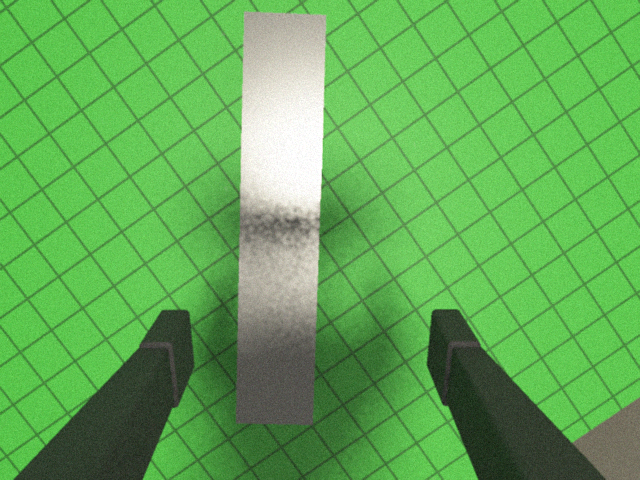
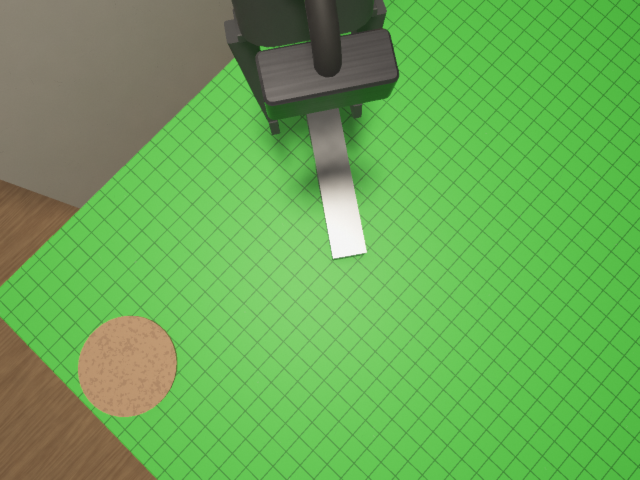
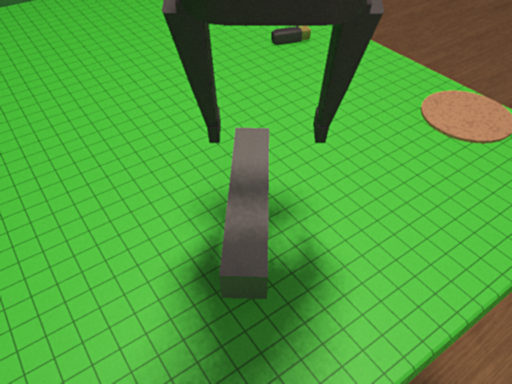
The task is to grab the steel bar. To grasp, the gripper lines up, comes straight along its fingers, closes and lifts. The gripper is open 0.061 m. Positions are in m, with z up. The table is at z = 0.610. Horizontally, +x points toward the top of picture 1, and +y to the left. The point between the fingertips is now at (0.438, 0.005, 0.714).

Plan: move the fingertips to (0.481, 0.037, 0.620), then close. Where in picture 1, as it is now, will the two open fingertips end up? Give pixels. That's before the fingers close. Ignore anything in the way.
(172, 187) and (307, 187)

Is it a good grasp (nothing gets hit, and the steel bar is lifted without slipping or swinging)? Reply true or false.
false
